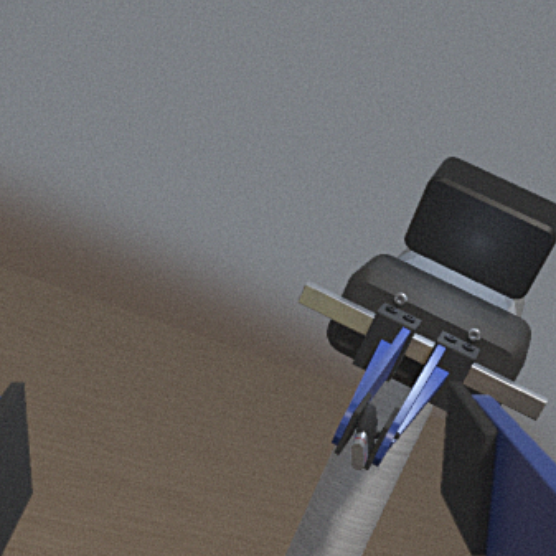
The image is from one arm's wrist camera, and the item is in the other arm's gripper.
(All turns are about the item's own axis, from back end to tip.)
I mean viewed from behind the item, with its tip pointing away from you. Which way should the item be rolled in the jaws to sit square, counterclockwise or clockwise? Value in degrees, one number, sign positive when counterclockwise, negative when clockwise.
+26.2

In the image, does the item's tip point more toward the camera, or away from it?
toward

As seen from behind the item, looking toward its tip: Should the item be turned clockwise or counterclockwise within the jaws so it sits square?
counterclockwise

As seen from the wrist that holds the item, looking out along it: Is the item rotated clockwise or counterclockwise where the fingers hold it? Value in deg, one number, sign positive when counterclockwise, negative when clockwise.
-26.2
